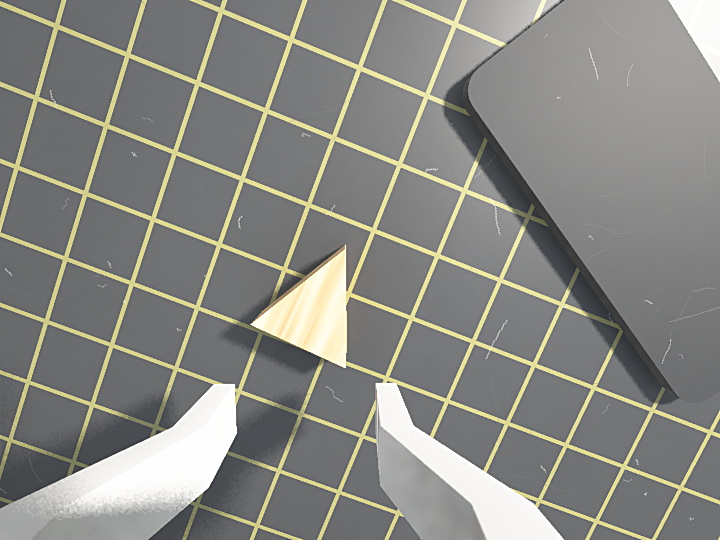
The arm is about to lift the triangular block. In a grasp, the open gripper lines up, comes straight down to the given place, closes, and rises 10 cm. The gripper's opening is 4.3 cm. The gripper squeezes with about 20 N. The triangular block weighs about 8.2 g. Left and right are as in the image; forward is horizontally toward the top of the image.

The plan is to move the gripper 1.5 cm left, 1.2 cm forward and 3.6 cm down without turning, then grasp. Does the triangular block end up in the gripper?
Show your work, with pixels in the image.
Open fingertips: (219, 337) and (333, 336)
Their height above the table: 0.4 cm
Way in: a finger hits the triangular block at (345, 326).
Answer: No

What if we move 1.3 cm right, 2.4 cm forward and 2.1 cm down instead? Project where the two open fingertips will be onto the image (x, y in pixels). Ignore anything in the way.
(285, 314) and (410, 314)

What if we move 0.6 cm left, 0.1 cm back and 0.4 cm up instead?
(211, 416) and (355, 415)
